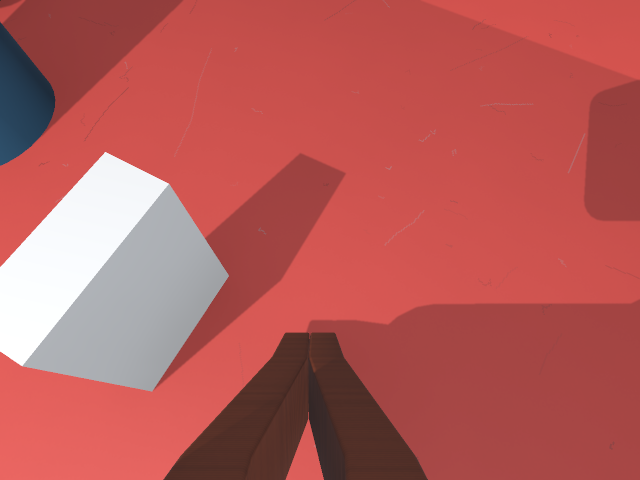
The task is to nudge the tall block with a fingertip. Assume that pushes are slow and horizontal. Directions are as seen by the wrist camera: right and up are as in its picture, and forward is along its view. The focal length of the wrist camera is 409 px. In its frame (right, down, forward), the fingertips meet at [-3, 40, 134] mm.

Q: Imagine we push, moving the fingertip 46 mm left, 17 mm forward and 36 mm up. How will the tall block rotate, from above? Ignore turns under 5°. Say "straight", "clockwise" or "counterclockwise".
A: counterclockwise

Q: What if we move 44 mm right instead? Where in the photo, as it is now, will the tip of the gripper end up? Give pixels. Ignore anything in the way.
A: [443, 362]
